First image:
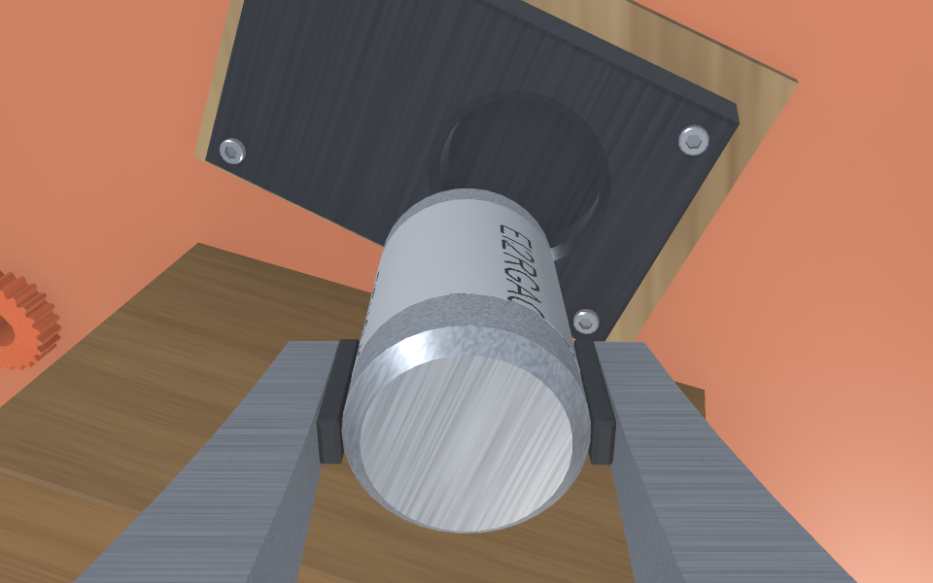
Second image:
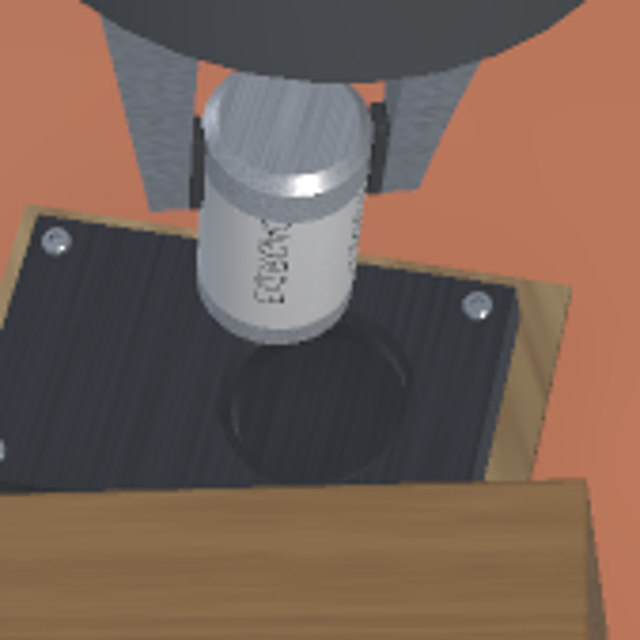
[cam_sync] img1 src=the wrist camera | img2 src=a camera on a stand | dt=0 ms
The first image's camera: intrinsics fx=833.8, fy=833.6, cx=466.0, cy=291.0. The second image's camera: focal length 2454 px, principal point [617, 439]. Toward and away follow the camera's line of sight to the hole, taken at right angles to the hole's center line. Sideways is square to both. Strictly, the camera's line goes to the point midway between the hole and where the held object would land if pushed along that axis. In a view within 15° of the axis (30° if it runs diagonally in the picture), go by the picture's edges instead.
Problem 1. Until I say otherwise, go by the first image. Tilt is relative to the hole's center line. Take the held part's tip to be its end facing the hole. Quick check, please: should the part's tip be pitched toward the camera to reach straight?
Yes

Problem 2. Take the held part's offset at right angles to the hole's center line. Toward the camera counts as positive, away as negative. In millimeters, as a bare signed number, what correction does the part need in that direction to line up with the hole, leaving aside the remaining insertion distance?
-1.6

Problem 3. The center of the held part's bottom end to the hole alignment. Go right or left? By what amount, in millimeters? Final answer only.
right, 1.2 mm

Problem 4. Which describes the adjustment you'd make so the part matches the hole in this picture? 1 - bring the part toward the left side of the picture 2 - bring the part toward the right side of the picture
2

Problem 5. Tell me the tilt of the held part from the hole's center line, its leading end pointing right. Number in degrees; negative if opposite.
-10.4

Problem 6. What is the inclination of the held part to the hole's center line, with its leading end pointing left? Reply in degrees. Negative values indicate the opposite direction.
10.4
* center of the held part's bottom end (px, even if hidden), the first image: [466, 264]
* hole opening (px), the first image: [516, 182]
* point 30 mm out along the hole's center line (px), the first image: [482, 252]
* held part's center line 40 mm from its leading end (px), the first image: [466, 422]
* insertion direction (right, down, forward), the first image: [0.23, -0.47, 0.85]
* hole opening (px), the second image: [316, 396]
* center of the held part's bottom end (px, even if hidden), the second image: [274, 285]
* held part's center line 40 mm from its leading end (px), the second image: [287, 135]
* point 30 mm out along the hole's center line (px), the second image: [288, 319]
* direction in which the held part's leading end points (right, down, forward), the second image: [-0.17, 0.49, 0.86]
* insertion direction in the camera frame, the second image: [0.04, 0.39, 0.92]
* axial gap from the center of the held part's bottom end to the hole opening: 38.6 mm
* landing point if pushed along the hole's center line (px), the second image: [312, 386]
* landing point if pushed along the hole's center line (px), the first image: [514, 172]
